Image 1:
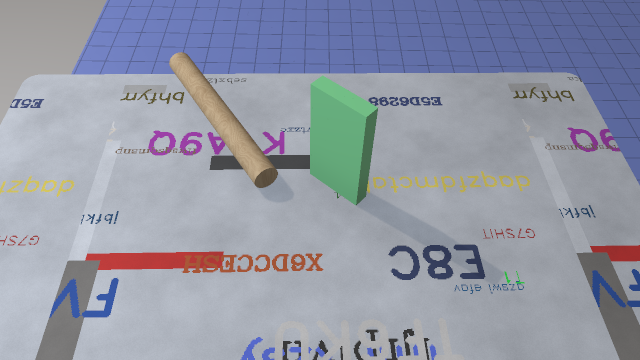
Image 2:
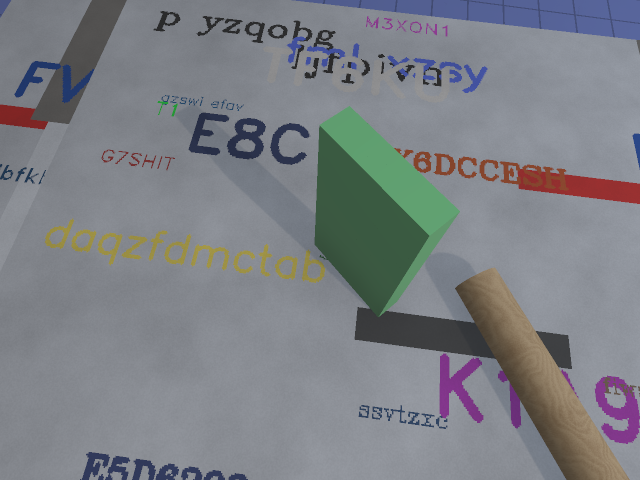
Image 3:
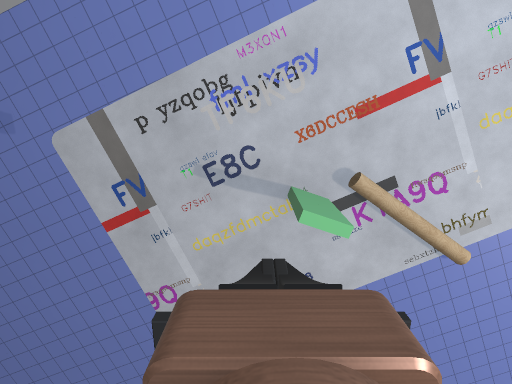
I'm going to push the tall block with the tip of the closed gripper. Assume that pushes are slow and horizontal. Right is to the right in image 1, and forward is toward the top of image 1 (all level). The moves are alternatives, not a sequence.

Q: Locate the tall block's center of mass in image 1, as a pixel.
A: (340, 144)

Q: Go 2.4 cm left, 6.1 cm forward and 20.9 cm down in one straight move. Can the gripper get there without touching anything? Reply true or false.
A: false

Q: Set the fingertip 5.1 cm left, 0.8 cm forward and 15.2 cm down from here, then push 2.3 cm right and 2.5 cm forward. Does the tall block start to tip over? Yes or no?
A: Yes

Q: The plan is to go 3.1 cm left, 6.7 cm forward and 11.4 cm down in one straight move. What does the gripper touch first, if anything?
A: Nothing

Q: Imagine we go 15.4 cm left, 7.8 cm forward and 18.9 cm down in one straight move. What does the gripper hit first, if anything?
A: Nothing
